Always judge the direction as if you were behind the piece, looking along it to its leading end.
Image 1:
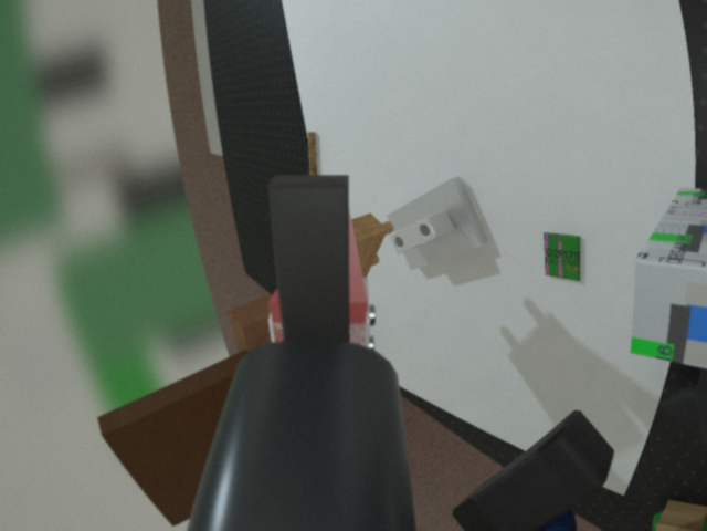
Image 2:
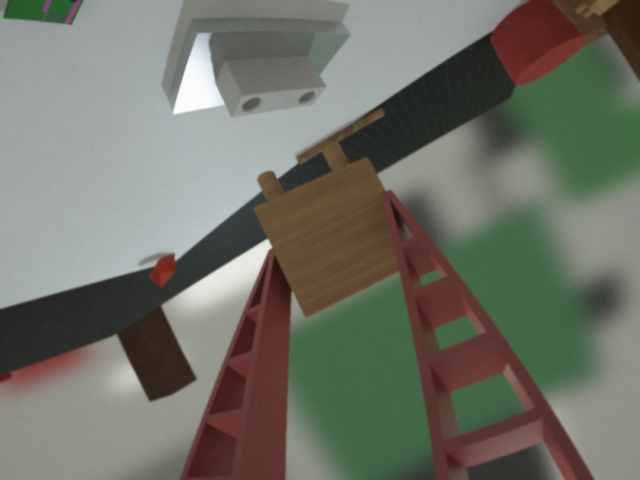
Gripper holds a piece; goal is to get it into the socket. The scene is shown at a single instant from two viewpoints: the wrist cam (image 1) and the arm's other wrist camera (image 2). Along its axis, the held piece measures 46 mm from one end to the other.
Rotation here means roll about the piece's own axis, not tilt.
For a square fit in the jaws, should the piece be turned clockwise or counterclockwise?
Counterclockwise

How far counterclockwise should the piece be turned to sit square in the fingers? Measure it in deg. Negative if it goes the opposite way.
+26
